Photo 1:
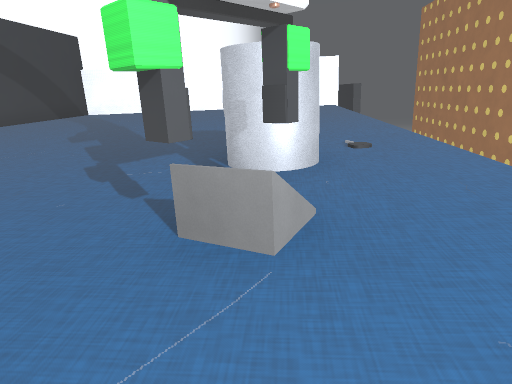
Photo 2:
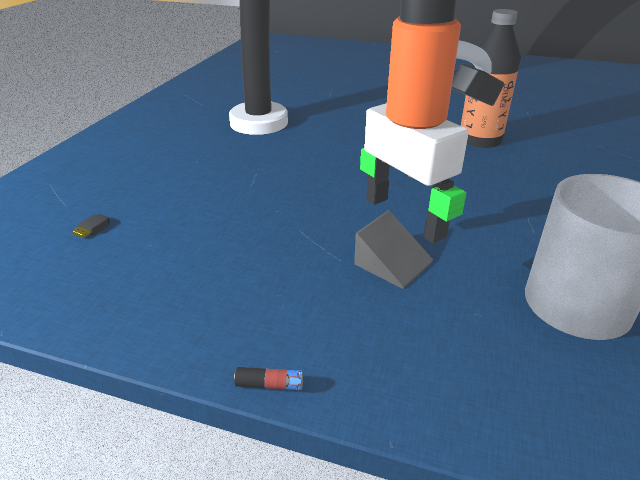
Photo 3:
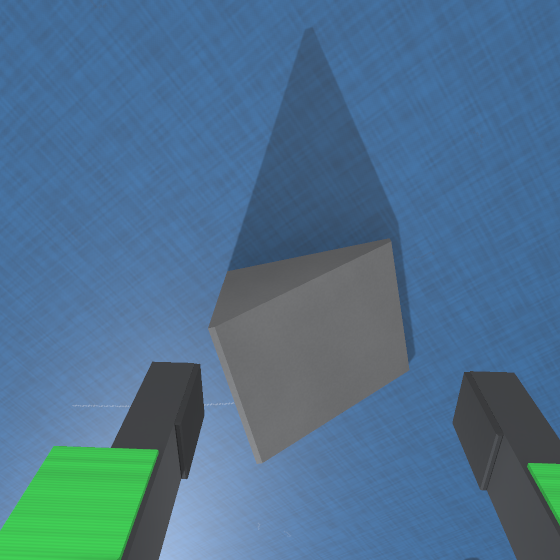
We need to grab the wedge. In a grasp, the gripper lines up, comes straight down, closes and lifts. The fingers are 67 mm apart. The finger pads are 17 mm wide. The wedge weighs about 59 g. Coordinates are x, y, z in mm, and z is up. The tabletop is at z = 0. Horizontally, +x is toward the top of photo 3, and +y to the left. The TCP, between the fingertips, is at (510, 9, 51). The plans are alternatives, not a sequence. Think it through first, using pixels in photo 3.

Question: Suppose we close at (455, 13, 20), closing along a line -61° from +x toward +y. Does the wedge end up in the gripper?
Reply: Open fingertips: (231, 481) and (389, 422)
Their height above the table: 20 mm
Way in: clear.
Between the pads: nothing. They close 3 mm to the side of it.
Answer: No

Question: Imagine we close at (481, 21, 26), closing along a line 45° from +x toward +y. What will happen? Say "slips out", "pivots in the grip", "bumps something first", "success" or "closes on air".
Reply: Open fingertips: (213, 351) and (351, 462)
Their height above the table: 26 mm
Way in: a finger hits the wedge at (224, 358).
Answer: bumps something first

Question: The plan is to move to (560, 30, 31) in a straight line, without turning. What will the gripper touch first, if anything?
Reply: Path of the gripper's tip: (329, 393) to (254, 187)
Height above the table: 51 mm to 31 mm
Nothing is in the way.
Answer: Nothing
